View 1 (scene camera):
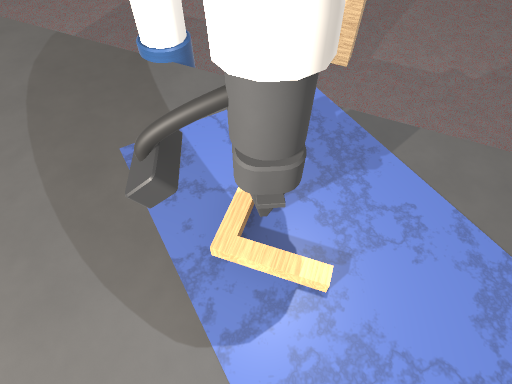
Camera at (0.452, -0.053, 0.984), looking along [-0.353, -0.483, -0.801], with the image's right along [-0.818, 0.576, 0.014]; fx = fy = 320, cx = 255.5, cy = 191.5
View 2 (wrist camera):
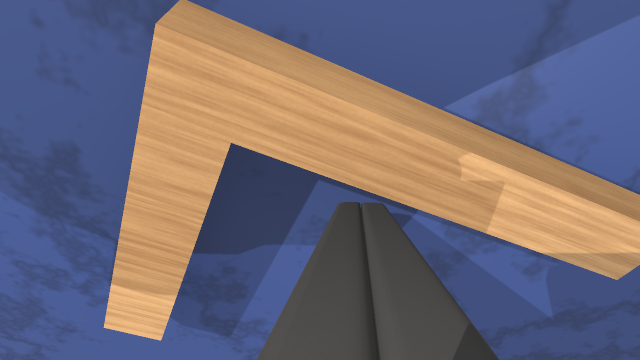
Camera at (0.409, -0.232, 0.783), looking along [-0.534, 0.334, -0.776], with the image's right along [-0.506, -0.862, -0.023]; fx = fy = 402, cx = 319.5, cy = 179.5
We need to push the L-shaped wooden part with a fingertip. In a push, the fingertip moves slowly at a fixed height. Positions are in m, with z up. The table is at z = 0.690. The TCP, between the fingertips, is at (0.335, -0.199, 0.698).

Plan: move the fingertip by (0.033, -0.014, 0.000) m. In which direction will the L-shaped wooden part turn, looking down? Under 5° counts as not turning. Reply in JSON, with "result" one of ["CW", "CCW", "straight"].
{"result": "CCW"}

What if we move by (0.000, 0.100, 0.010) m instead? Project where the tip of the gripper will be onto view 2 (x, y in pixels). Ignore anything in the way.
(109, 329)

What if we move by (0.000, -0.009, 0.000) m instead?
(388, 199)
